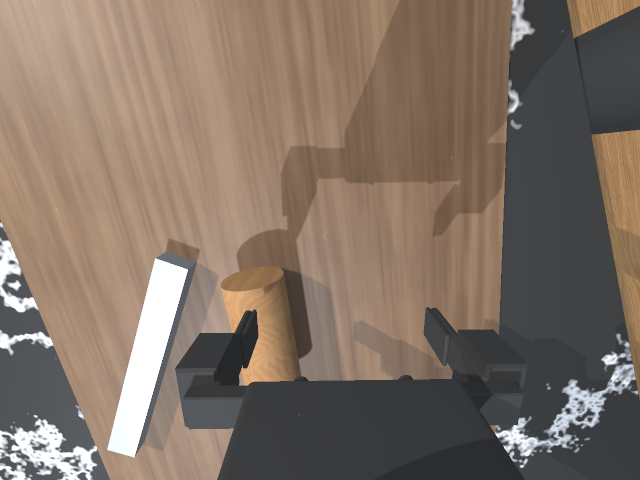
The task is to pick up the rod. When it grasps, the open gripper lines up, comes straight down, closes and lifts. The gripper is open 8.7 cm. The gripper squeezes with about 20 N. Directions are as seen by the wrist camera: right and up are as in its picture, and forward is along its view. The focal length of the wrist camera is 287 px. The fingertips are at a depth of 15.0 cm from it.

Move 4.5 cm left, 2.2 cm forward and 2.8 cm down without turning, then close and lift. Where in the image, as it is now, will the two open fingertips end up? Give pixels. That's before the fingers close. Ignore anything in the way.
(191, 359) and (336, 357)

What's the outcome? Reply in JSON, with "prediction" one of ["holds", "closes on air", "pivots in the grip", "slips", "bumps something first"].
{"prediction": "closes on air"}
